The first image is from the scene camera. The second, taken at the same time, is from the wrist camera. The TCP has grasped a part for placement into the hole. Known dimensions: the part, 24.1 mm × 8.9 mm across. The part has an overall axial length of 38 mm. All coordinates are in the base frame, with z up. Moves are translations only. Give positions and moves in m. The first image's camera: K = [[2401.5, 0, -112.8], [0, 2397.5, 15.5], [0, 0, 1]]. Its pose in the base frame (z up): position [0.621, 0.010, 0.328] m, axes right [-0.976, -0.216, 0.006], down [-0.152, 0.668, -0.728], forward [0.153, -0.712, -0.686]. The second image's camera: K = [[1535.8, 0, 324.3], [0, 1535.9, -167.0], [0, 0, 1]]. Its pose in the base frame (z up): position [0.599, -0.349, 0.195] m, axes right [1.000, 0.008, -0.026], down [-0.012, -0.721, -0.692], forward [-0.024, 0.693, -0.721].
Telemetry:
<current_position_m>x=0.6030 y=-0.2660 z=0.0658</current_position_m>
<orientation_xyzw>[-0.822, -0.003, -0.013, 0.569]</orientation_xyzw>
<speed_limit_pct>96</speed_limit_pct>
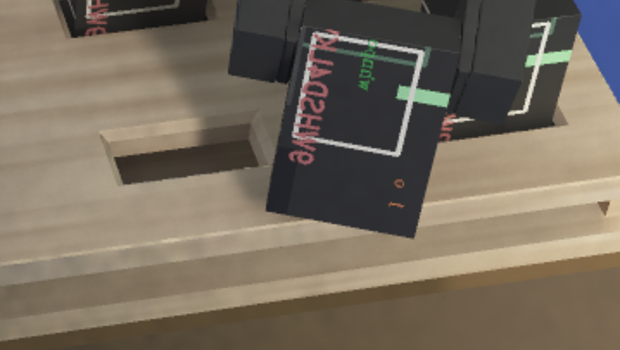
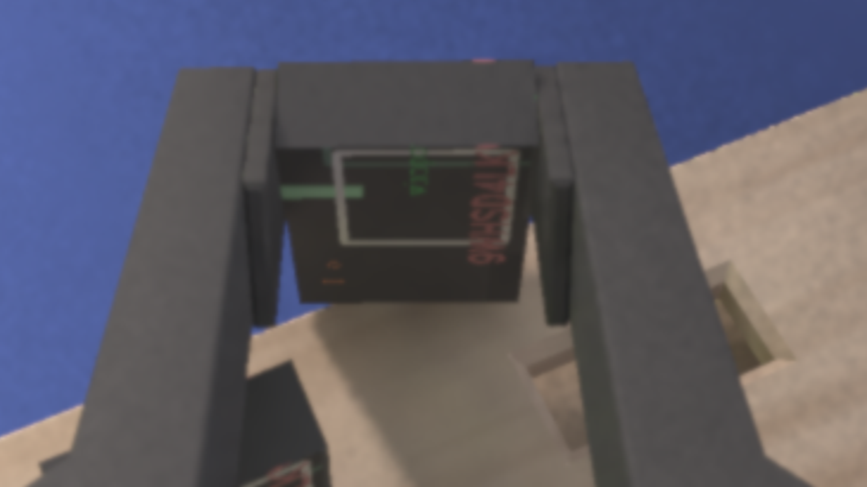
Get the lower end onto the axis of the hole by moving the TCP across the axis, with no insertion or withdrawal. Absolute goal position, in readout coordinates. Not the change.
x=0.6291 y=-0.2760 z=0.0658
